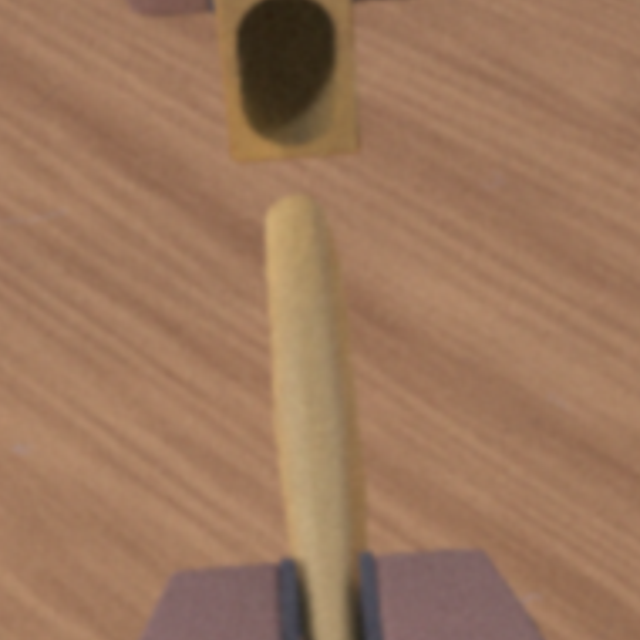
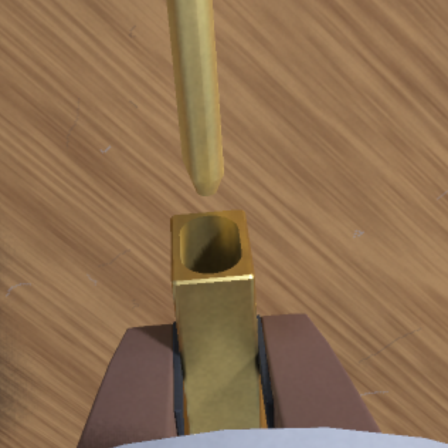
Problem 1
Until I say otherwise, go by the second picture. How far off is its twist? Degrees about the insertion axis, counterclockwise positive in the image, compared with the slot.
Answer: +10

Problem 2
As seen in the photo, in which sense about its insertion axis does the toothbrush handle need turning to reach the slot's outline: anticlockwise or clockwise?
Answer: clockwise

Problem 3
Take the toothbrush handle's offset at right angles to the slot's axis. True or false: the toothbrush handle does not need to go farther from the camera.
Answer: True

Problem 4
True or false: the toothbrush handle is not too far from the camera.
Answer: False
